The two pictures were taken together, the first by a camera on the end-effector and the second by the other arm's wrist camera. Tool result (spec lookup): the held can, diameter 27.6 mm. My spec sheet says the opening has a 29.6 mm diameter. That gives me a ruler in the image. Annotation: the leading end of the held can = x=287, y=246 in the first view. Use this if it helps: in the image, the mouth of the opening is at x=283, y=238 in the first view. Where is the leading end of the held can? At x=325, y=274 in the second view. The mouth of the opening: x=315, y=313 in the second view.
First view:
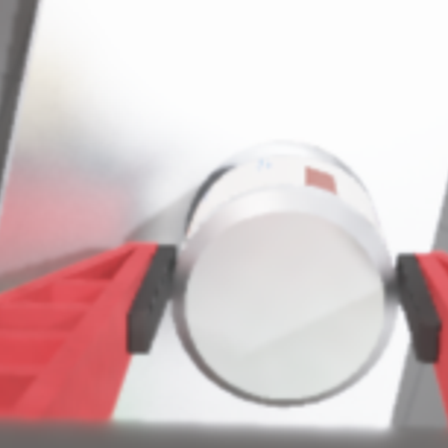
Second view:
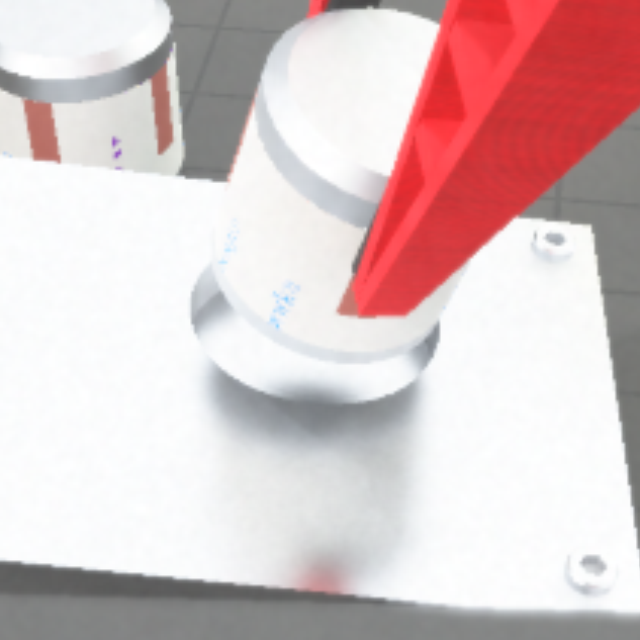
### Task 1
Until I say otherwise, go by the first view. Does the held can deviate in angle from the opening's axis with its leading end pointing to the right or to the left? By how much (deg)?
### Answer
11 degrees right

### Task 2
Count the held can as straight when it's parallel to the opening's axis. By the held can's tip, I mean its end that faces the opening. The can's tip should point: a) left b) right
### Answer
a

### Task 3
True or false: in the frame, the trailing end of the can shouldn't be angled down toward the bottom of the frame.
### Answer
True

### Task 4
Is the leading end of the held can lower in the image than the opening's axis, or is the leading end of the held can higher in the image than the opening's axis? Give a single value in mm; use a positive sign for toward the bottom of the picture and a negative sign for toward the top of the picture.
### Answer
0.2
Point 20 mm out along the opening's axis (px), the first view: x=311, y=257
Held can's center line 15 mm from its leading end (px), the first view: x=286, y=273
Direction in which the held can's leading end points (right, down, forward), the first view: [-0.02, -0.24, 0.97]
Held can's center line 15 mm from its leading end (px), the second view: x=362, y=188
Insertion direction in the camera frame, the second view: [-0.13, 0.71, 0.69]
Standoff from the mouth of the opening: 6.8 mm
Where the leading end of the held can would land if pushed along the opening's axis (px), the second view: x=318, y=318
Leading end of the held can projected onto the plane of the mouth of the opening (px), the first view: x=278, y=239

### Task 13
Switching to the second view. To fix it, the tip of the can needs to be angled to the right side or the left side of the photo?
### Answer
It needs to be angled to the right side.

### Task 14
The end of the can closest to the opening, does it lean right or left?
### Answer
It leans left.
